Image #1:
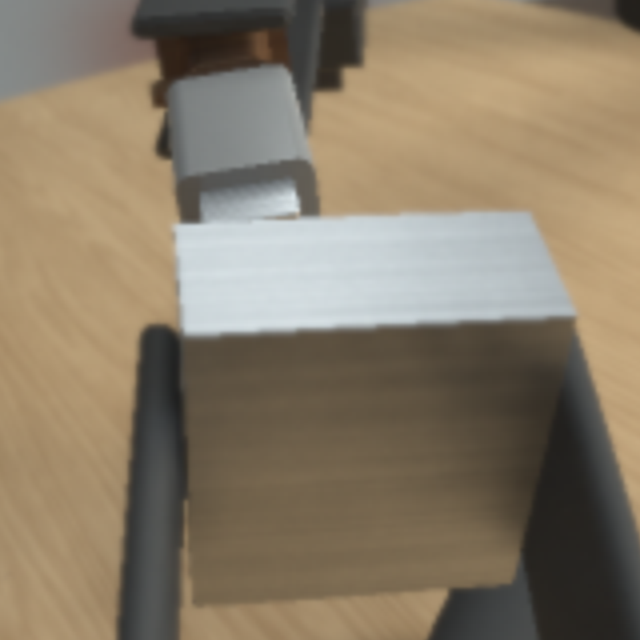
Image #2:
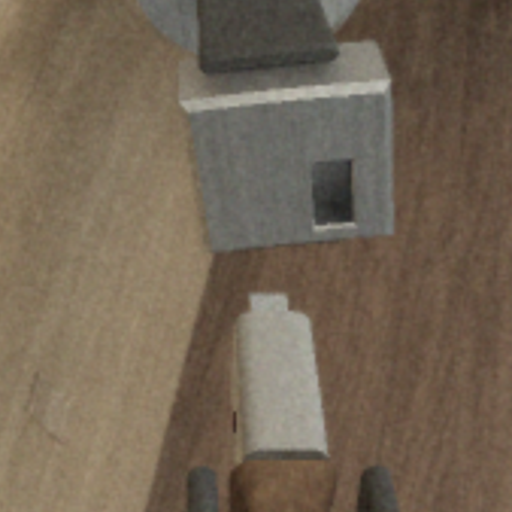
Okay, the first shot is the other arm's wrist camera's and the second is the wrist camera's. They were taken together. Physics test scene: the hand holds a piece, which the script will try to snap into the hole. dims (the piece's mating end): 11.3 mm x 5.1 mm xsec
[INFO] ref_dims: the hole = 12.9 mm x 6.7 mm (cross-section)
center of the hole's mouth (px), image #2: x=332, y=195
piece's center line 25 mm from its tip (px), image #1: x=235, y=129
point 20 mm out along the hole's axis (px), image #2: x=348, y=269
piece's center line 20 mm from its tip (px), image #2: x=275, y=424
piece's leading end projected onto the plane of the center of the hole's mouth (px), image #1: x=283, y=411
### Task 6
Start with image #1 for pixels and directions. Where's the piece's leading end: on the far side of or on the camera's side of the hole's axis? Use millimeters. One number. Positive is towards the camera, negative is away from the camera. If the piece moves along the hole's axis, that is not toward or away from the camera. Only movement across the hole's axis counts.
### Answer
-13.0
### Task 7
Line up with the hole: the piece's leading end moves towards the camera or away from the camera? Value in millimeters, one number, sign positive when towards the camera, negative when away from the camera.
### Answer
13.0
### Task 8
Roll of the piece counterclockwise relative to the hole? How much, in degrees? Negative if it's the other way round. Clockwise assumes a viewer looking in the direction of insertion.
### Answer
-8
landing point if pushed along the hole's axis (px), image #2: x=254, y=206
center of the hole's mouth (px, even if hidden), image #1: x=293, y=305
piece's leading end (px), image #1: x=254, y=237
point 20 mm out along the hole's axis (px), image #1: x=269, y=185
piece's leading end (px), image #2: x=266, y=322
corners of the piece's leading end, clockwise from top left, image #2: x=250, y=294, x=285, y=294, x=280, y=348, x=248, y=348
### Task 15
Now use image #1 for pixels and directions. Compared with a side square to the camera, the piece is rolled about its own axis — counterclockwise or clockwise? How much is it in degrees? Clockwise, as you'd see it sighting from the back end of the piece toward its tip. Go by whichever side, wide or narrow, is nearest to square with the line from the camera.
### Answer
0°
